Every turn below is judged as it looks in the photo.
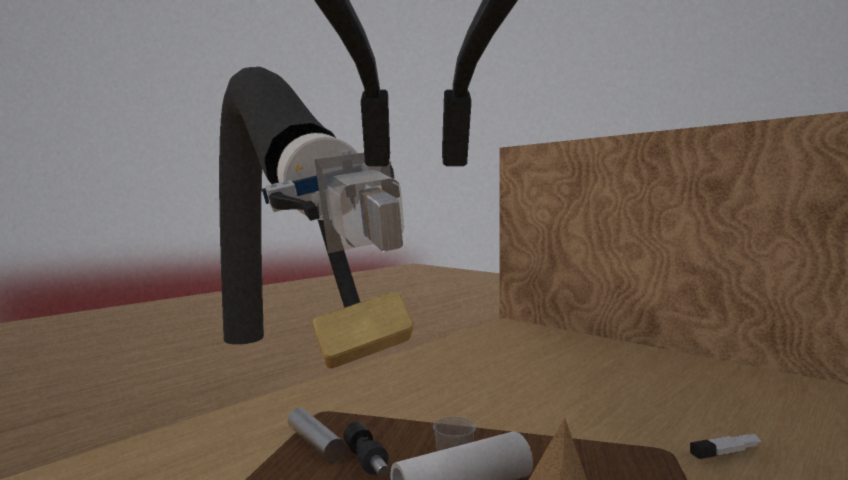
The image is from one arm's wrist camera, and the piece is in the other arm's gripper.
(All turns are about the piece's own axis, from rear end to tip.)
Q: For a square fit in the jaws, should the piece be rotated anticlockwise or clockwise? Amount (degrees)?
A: anticlockwise, 5 degrees
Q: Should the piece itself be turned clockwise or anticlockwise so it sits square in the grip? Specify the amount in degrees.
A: anticlockwise, 5 degrees
